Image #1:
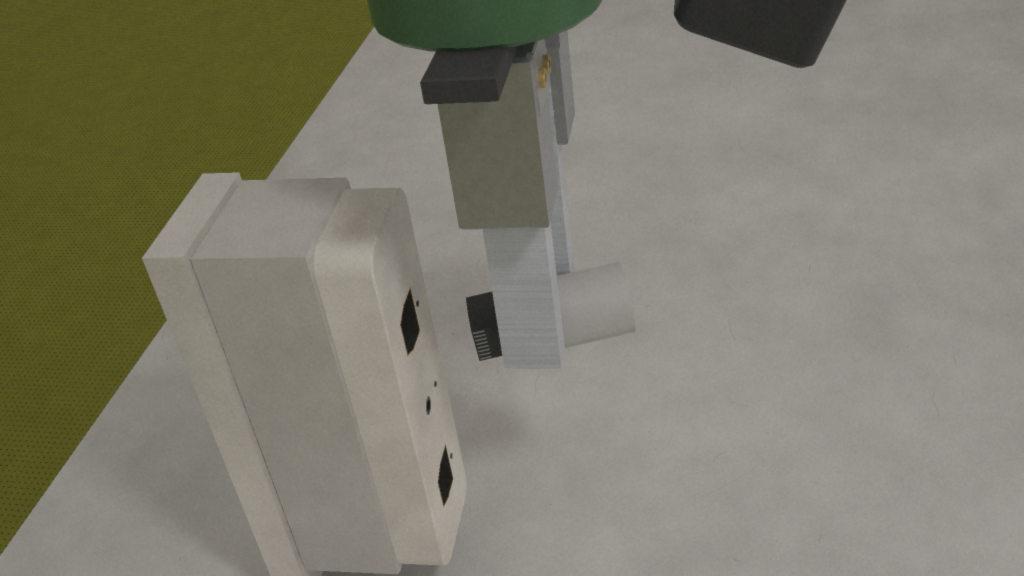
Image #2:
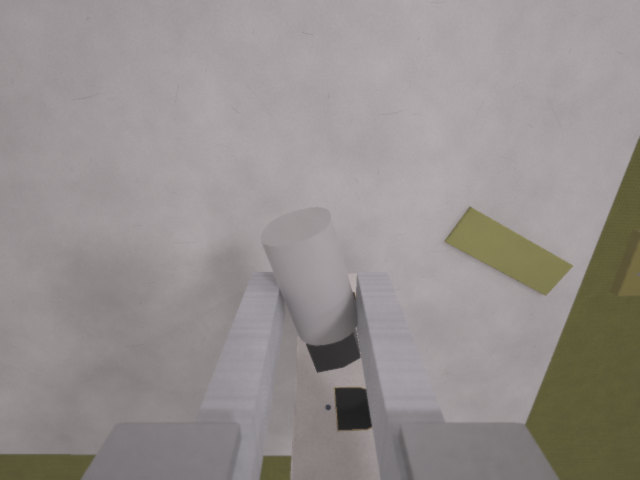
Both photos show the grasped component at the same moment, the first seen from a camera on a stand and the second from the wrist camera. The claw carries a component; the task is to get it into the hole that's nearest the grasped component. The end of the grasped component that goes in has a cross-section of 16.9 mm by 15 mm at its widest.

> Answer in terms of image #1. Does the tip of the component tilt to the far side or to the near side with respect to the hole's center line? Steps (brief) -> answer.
If it were straight, the component would be seen about 77° from end-on
It's seen about 86° from end-on
Its rear end leans 86 - 77 = 9° to the far side, so its tip points to the near side
=> near side
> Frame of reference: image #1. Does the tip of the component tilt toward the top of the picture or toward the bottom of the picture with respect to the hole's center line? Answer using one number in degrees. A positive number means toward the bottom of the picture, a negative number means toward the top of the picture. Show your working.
Tip at [473, 332]
30 mm back along its center line: [566, 310]
If it were straight, that would be at [568, 332]
The difference has a component of 21.7 px toward the top of the picture
At about 3.22 px/mm, that's 21.7 / 3.22 = 6.7 mm
Its rear end leans asin(6.7 / 30) = 13° that way, so its tip points toward the bottom of the picture
=> +13
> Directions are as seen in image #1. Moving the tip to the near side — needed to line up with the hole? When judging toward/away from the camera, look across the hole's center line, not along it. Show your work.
Image #1: tip at [473, 332], hole at [409, 324]
Image #2: tip at [337, 349], hole at [358, 407]
Let g be the gap along the axis, d the offset away from image #1's camera, and s the offset downward in image #1
s ≈ 2.4 mm
In image #1 it looks 19.9 mm out along the axis: 0.96 g + 0.28 d = 19.9
In image #2 it looks -8.2 mm across the axis (right is positive): -0.87 d + 0.49 s = -8.2
Solving: g = 17.6 mm, d = 10.8 mm
=> yes
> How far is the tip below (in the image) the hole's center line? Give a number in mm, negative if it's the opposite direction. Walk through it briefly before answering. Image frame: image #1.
Tip at [473, 332], hole at [409, 324]
Gap along the axis ≈ 17.6 mm
Pushed straight in, it lands at [419, 332]
Its miss has a component of 7.8 px toward the bottom of the picture
Scale that way ≈ 3.21 px/mm
Offset = 7.8 / 3.21 = 2.4 mm
=> +2.4
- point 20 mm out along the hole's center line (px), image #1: [473, 324]
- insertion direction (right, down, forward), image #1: [-0.98, 0.01, 0.19]
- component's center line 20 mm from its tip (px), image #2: [322, 305]
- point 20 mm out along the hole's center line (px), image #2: [361, 361]
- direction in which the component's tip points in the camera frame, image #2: [0.26, 0.86, 0.45]
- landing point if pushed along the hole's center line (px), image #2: [336, 387]
